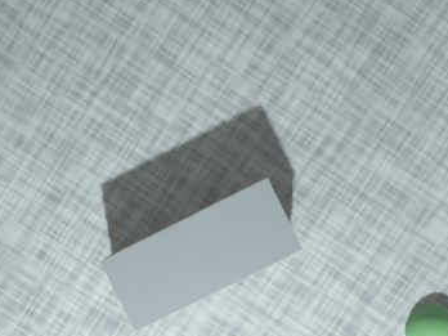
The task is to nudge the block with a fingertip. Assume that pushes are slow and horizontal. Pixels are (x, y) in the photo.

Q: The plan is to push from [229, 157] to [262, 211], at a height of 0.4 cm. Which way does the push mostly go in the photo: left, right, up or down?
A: down

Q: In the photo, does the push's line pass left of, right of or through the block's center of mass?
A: Right of it

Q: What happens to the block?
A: It slides, and turns clockwise by about 25° (seen from above).
